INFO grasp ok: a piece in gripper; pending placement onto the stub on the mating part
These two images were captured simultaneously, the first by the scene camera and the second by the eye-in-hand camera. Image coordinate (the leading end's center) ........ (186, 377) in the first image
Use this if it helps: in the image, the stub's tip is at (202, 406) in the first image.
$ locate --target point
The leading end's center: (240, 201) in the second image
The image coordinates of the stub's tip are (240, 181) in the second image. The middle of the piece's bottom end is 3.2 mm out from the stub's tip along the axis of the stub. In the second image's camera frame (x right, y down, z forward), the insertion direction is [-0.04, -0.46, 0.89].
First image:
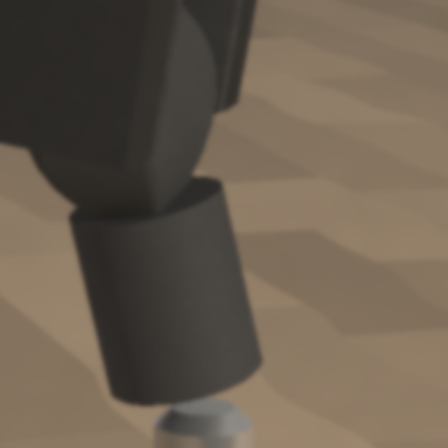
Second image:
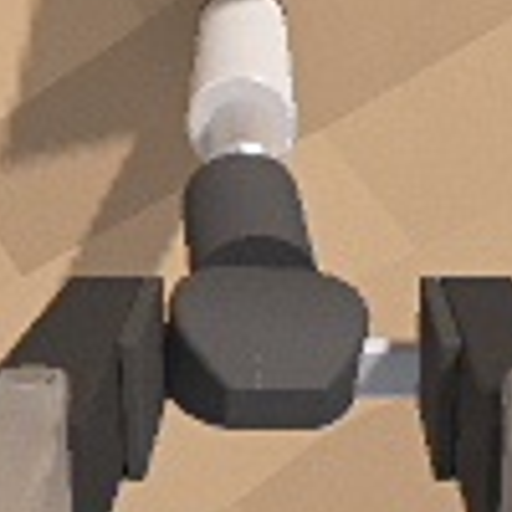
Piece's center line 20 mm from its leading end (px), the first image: (146, 206)
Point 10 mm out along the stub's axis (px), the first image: (203, 318)
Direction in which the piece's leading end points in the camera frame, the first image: [0.24, 0.95, 0.19]
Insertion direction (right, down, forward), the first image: [0.01, 0.99, 0.16]
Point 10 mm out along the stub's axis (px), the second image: (239, 207)
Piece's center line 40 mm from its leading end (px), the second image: (271, 385)
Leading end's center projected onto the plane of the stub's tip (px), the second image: (240, 192)
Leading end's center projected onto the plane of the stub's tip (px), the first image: (186, 405)
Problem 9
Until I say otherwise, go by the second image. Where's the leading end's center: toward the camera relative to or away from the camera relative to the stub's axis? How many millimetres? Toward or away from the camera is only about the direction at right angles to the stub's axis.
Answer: Away, 2 mm
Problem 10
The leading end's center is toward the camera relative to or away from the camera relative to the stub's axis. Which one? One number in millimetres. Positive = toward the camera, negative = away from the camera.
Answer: -2
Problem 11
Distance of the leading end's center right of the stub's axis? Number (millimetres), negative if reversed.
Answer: 0
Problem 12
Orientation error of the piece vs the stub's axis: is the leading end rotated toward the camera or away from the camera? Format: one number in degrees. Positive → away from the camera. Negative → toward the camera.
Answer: -11.6
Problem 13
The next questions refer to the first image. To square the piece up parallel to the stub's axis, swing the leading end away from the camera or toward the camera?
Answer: Toward
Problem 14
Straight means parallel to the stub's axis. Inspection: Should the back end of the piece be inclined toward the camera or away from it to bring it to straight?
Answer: The back end should be inclined 3.1° away from the camera.
